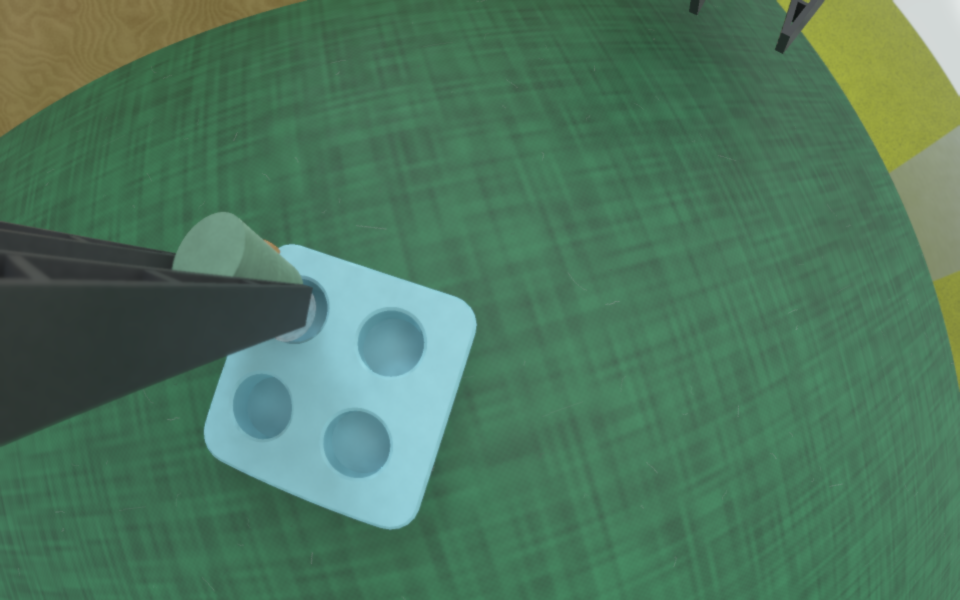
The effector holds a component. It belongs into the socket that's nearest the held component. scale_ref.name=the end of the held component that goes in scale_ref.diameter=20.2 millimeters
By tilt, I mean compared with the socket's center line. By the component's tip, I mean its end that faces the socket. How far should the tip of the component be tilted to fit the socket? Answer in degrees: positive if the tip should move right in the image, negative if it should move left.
-14°
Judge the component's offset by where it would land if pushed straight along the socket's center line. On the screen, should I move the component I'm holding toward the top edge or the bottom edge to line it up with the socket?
top
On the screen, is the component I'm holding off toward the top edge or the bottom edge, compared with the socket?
bottom
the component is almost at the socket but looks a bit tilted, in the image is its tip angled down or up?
its tip is angled down.
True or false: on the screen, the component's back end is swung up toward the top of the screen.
True
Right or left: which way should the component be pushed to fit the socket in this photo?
It should be pushed to the right.
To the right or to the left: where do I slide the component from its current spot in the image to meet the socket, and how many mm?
To the right, 1 mm
